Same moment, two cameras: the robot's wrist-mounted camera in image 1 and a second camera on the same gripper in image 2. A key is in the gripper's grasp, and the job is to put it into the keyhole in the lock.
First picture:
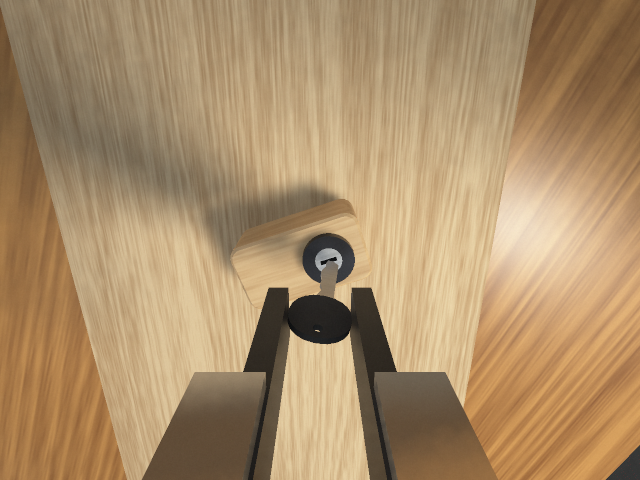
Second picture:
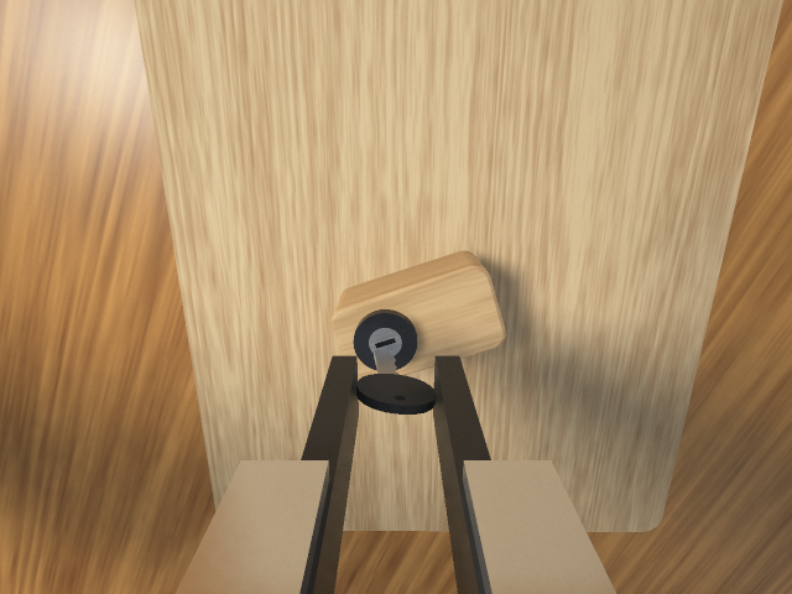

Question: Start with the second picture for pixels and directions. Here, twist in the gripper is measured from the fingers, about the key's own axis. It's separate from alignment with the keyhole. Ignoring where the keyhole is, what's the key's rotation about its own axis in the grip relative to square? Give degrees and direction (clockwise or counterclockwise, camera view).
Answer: 8° clockwise
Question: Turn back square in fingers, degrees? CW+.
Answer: -8°
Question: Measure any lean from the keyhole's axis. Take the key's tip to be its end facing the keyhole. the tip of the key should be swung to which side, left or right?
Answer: right
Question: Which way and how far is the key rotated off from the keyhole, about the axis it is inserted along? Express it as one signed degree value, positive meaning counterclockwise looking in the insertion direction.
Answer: -27°
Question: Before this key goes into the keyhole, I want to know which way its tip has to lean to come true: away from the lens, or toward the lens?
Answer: Toward the lens
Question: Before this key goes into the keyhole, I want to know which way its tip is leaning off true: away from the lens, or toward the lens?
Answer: Away from the lens
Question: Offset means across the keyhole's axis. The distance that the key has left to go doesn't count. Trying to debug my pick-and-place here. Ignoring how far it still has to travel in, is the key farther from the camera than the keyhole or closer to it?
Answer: Farther
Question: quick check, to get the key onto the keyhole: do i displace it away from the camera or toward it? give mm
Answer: toward the camera, 1.5 mm
